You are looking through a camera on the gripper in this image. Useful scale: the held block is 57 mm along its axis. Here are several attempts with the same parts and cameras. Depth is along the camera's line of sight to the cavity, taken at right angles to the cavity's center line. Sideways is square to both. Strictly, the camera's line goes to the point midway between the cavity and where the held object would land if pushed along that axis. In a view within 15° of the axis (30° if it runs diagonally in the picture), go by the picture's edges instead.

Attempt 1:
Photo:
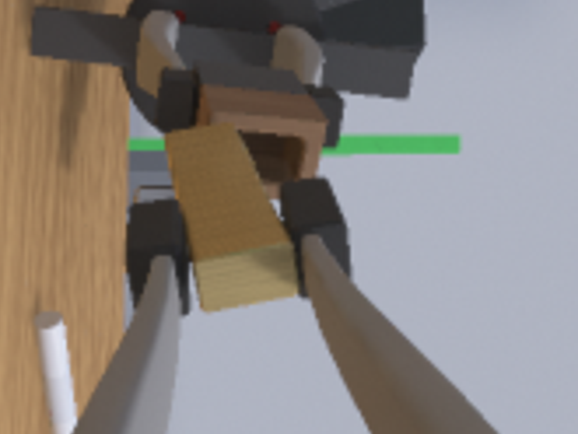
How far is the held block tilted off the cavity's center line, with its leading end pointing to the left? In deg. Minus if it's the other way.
2
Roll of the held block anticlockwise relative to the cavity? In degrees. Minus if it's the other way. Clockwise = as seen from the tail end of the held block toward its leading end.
16
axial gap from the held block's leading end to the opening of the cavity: 3.1 mm

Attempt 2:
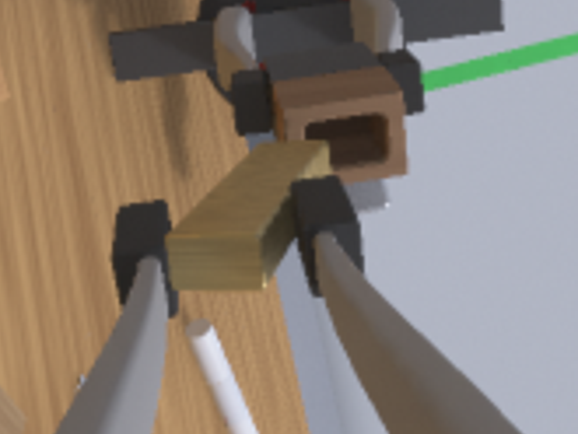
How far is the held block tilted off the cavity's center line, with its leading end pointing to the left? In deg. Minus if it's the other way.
-15
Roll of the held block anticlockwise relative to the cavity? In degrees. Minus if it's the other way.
0
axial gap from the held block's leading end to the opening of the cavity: 3.7 mm
